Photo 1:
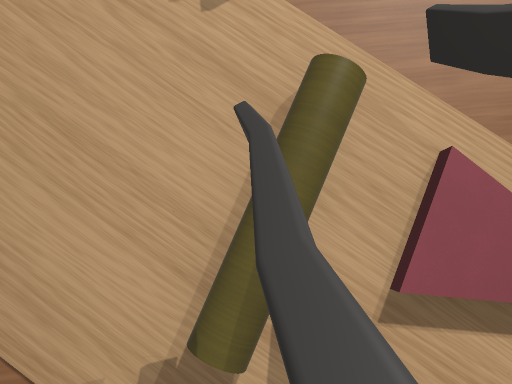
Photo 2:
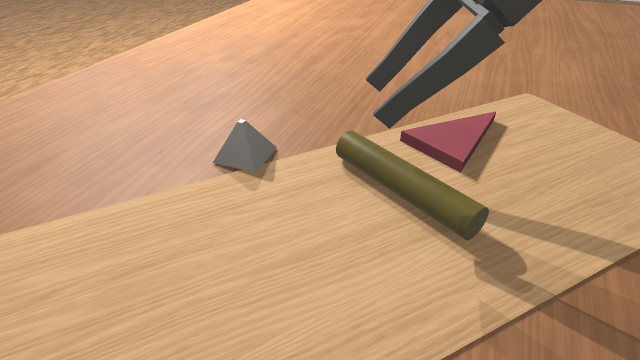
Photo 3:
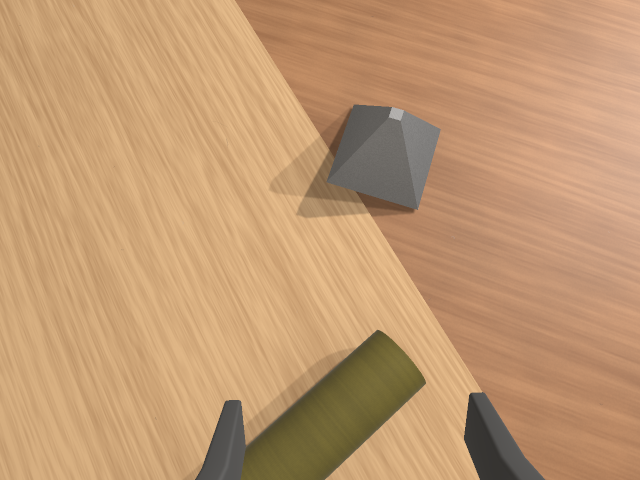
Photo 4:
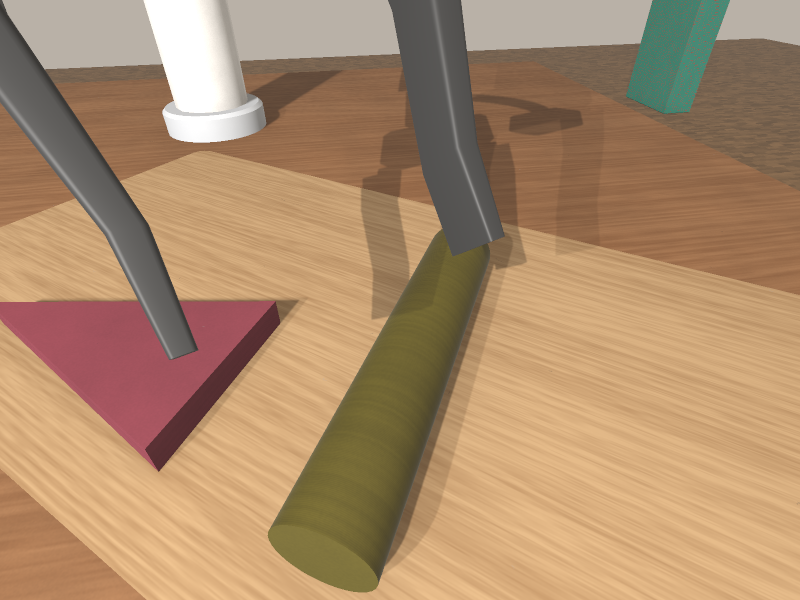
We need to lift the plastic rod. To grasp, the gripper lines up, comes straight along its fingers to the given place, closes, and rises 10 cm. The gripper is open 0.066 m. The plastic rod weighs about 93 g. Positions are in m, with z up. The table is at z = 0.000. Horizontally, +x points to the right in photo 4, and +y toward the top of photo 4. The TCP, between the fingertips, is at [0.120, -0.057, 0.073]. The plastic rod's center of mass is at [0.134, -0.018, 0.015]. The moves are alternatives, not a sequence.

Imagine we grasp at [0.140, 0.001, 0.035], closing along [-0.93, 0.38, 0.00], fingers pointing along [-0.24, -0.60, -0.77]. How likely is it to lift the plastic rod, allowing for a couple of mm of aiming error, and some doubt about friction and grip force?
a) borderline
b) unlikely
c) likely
b

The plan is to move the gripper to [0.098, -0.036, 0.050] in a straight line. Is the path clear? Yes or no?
Yes

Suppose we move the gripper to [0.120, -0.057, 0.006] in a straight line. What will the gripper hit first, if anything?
The plastic rod

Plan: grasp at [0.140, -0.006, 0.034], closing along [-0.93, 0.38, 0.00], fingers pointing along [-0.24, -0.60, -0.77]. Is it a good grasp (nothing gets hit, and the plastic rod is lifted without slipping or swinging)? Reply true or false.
false

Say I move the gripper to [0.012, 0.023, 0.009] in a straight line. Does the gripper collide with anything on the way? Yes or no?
Yes

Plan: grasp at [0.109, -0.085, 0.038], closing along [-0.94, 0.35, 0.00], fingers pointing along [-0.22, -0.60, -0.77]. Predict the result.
The fingers miss it, and close on air.
